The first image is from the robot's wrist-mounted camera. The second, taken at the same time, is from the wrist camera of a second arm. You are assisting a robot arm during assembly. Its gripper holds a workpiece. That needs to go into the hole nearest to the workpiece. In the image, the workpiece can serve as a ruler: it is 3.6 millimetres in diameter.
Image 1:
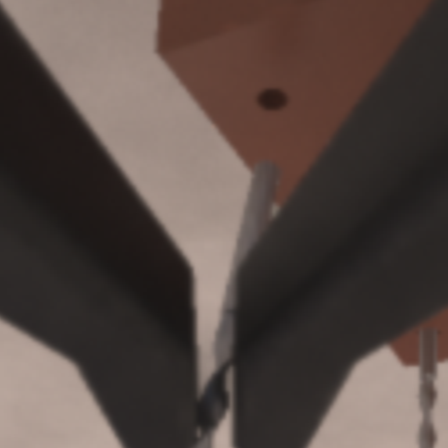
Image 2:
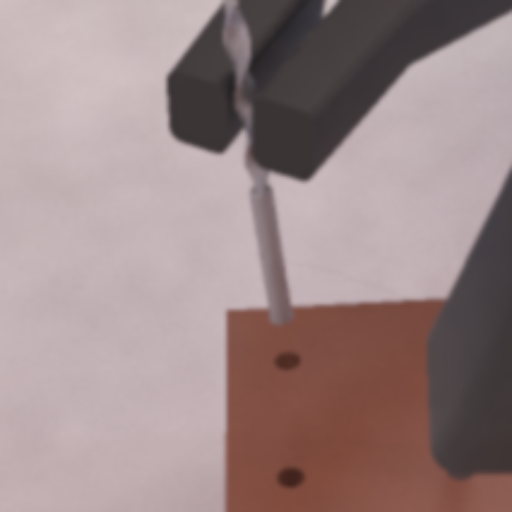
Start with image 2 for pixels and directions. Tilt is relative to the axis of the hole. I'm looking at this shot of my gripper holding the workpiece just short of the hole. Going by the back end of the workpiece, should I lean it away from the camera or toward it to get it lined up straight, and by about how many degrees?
Toward the camera, 7.1°
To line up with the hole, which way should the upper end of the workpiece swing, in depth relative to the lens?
Toward the lens
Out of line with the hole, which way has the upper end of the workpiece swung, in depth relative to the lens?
Away from the lens
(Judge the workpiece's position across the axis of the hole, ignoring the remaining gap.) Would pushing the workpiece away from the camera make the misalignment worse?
No
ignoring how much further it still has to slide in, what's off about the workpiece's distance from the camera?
it's too close
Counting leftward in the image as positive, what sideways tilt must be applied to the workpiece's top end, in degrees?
-5.5°
